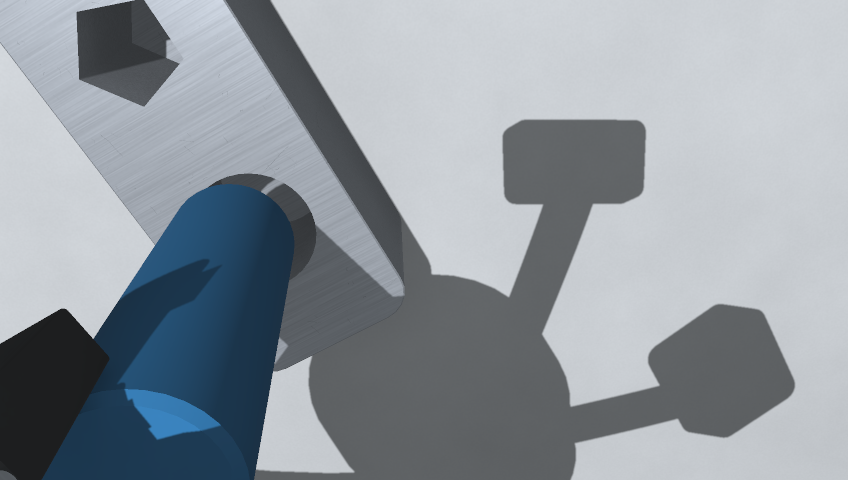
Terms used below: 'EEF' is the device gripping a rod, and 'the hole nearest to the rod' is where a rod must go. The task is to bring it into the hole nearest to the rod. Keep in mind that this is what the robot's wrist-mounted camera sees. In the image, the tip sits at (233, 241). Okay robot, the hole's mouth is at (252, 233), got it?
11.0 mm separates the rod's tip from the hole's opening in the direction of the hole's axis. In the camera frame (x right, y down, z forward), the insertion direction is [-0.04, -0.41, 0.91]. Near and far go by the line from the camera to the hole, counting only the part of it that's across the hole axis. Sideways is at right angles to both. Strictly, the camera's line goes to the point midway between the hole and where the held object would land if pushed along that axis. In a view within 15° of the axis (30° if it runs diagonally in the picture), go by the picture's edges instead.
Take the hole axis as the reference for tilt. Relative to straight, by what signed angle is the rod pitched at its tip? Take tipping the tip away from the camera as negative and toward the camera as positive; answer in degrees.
-6°
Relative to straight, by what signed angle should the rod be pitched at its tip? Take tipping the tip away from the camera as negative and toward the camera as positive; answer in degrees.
+6°
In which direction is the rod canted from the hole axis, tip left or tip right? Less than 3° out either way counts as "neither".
neither
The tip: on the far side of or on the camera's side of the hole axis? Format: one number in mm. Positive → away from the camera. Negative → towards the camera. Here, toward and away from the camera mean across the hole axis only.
-1.1
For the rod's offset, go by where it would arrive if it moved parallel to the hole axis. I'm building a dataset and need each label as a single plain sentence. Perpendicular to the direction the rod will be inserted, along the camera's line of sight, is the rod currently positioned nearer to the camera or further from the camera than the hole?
It is positioned nearer to the camera.
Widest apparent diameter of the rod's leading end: 112 px
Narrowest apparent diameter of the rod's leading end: 102 px
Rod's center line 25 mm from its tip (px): (219, 277)
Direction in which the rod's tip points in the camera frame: [-0.09, -0.33, 0.94]
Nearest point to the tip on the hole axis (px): (246, 250)
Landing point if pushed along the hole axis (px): (240, 224)
